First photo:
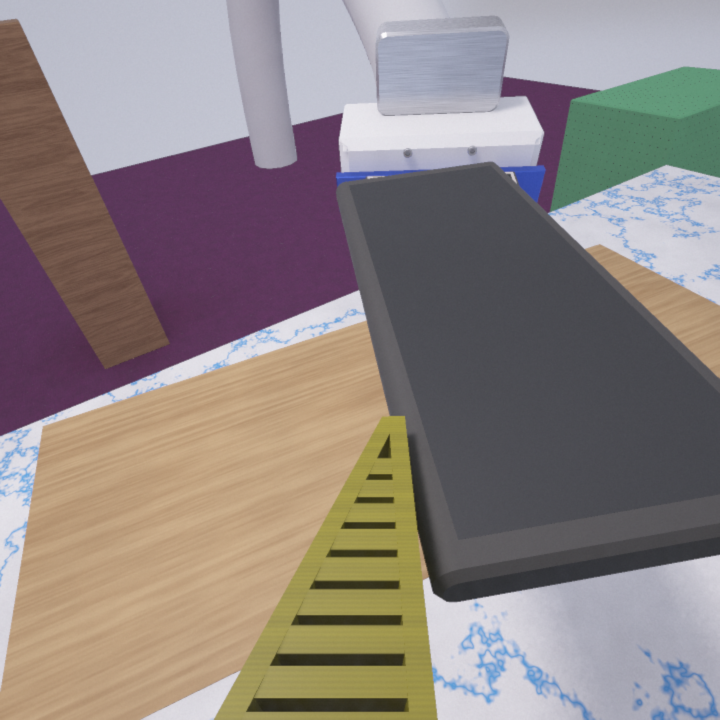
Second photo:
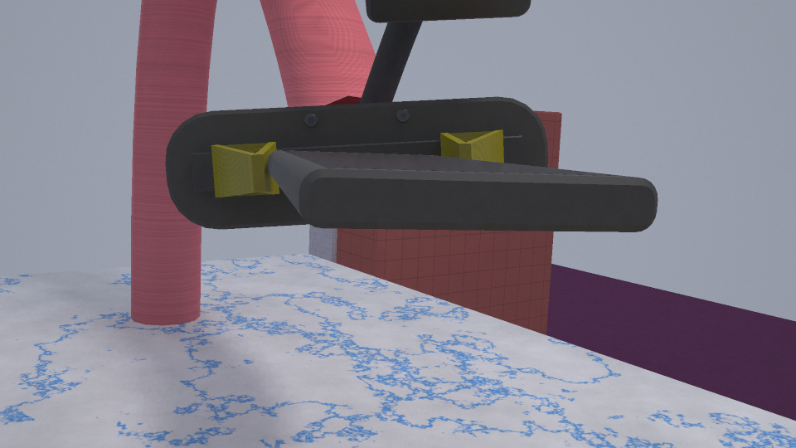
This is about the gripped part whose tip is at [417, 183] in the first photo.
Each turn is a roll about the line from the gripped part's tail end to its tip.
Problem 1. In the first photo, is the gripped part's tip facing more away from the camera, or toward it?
Away

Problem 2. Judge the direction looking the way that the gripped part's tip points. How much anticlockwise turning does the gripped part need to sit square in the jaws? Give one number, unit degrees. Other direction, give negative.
-5

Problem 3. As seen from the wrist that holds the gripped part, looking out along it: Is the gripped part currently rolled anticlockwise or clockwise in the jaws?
Anticlockwise

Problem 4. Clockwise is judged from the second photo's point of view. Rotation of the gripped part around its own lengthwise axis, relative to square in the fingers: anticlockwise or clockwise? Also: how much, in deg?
5° clockwise
